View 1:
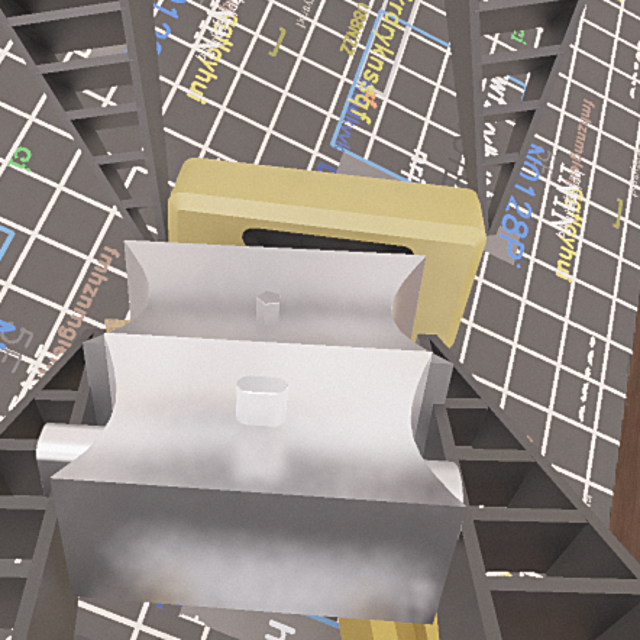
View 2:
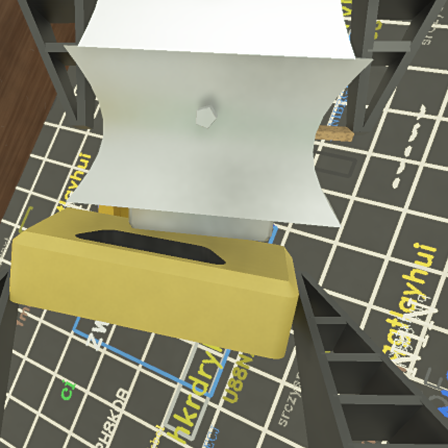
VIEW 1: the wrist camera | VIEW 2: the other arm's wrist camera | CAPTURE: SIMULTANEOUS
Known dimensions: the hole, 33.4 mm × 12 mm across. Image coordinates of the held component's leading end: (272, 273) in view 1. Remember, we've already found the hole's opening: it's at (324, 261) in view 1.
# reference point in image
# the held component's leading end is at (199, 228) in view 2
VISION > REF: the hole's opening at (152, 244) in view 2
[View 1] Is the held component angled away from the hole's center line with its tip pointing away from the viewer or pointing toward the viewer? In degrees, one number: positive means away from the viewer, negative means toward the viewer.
6
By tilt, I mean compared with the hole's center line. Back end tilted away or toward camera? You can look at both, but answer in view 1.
toward
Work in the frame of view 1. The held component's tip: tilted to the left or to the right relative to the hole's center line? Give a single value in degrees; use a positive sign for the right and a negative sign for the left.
-4
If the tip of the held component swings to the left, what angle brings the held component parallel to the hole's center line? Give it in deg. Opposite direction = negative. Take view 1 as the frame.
-4
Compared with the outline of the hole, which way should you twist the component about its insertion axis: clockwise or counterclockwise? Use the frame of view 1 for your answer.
Twist it clockwise.
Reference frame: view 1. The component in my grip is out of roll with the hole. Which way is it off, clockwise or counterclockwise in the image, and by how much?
Counterclockwise, by 2°.
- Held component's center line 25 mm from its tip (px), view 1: (266, 355)
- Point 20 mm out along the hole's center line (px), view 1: (317, 329)
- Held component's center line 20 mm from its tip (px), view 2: (207, 135)
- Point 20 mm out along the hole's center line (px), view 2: (165, 154)
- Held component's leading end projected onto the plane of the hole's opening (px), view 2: (195, 251)
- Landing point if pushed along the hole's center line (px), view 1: (275, 257)
